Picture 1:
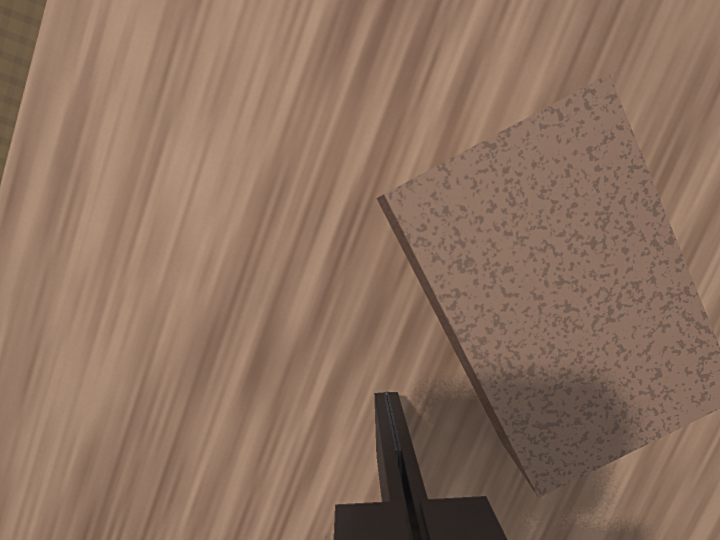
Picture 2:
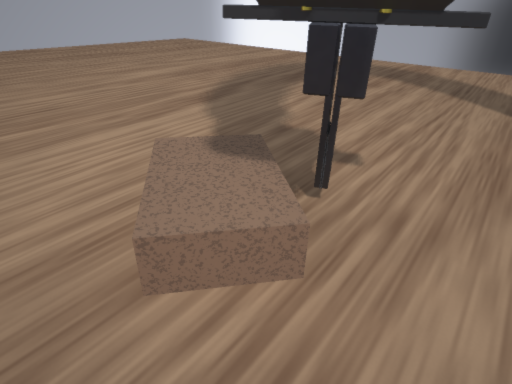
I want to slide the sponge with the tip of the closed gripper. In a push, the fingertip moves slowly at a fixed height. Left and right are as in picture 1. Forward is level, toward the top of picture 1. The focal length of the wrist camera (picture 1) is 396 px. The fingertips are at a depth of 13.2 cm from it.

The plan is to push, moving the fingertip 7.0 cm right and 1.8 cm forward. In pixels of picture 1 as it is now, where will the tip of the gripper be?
(598, 370)

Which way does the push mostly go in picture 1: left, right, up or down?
right

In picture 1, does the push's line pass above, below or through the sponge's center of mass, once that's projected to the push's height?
Below it

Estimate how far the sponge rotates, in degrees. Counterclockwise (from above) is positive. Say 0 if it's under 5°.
37
